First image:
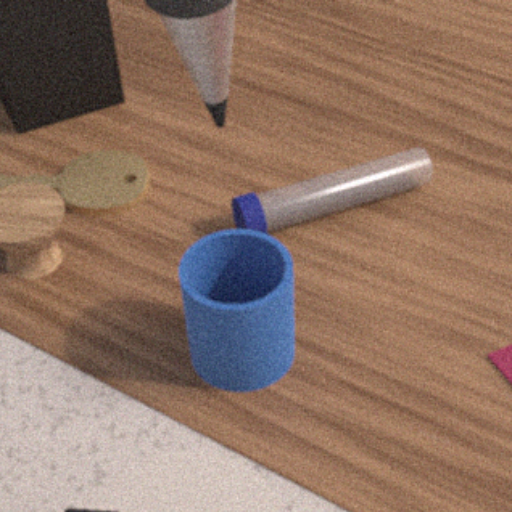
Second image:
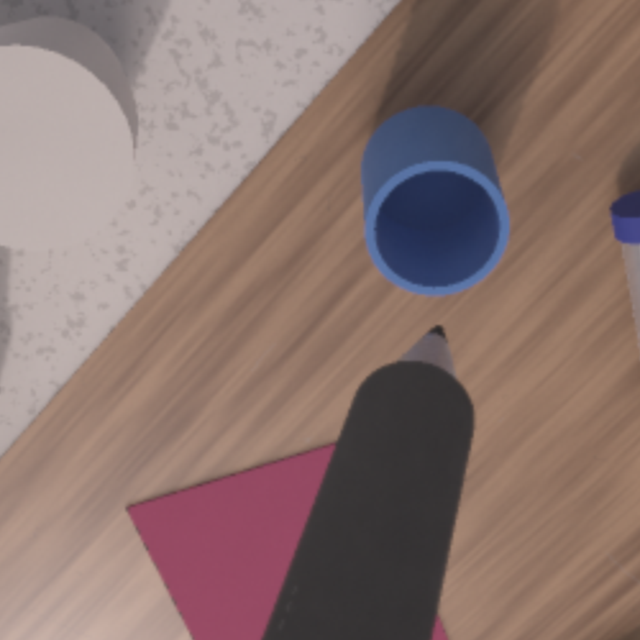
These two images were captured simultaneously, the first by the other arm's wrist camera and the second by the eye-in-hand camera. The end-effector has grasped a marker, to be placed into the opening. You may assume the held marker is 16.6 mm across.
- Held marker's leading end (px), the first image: [220, 124]
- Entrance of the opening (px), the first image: [236, 268]
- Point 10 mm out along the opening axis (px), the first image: [233, 234]
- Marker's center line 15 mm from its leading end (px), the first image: [208, 63]
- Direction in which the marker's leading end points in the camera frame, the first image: [0.08, 0.46, 0.88]
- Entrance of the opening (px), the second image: [437, 230]
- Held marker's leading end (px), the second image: [438, 329]
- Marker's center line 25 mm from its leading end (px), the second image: [418, 397]
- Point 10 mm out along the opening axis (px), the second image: [441, 253]
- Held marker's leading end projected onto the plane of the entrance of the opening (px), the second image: [422, 225]
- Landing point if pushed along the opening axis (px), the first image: [233, 276]
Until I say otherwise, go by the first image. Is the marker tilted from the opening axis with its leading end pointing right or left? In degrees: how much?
4.4° right
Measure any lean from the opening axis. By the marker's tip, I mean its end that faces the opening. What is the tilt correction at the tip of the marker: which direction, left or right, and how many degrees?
Left, 4.4°
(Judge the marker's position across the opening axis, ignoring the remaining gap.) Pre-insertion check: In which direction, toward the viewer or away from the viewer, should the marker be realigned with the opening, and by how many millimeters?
Away from the viewer, 2.6 mm
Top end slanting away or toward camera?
toward
